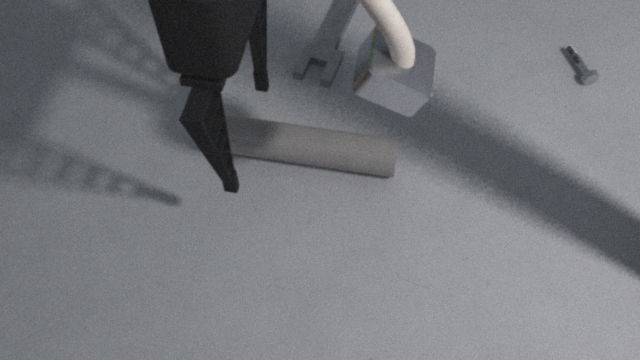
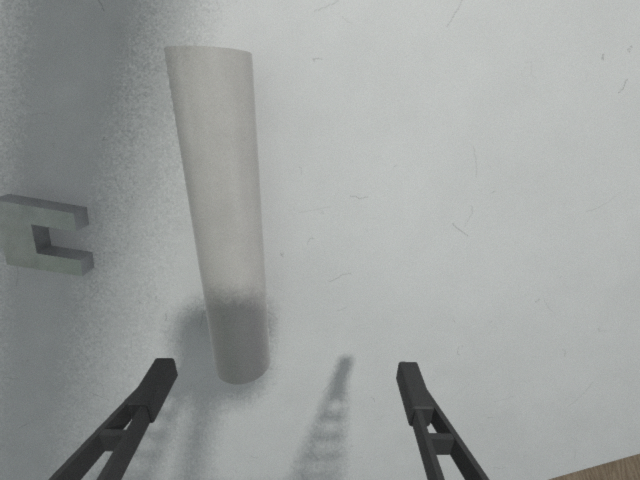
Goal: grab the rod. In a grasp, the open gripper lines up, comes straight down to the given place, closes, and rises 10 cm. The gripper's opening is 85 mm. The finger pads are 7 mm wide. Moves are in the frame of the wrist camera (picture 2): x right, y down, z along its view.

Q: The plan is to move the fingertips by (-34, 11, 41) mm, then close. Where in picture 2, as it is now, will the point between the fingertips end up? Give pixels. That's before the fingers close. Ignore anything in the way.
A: (230, 357)

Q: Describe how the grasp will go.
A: It slips out of the fingers as they lift.

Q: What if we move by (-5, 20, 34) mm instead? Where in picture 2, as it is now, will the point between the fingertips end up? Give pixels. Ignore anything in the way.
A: (283, 381)
